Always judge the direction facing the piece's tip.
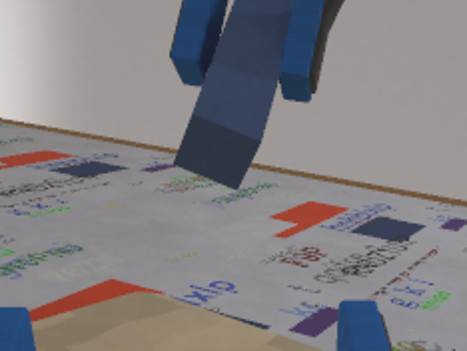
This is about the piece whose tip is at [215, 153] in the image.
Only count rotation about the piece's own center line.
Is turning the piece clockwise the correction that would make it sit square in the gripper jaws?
no
